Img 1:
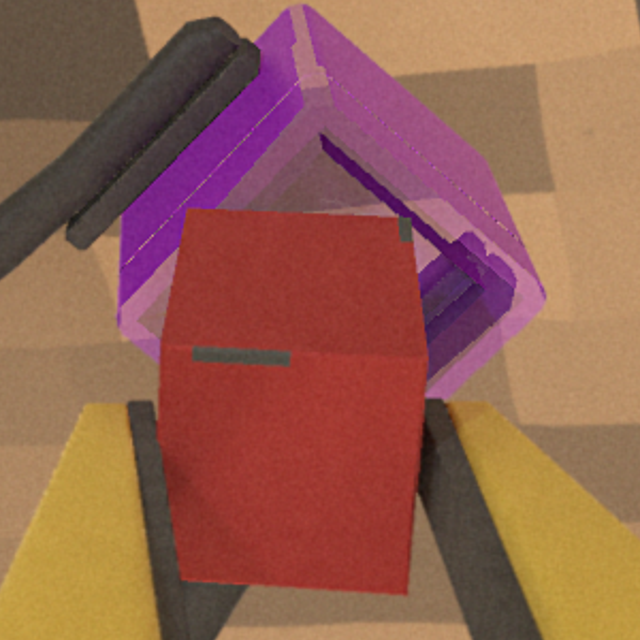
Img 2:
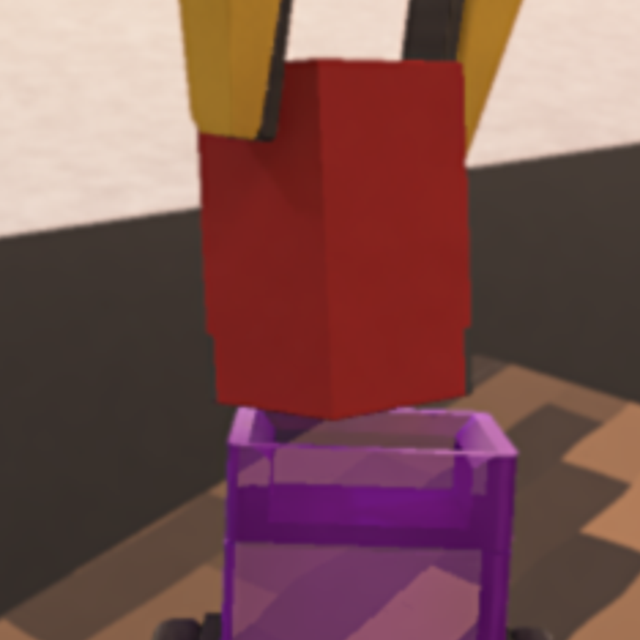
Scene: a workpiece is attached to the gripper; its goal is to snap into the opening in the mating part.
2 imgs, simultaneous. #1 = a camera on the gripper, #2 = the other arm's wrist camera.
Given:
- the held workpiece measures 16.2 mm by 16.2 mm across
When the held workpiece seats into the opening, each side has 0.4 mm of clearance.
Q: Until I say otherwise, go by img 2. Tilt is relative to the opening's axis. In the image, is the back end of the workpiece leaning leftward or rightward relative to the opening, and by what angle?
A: Leftward, 5°
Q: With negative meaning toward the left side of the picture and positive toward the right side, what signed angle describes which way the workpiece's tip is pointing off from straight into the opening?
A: +5°
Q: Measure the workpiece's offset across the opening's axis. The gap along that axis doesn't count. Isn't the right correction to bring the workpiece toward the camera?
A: No
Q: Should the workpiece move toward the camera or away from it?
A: away
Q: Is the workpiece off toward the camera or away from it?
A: toward
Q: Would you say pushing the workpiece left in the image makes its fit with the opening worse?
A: Yes
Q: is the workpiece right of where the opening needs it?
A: no
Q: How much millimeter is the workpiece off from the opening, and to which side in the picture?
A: 3 mm to the left
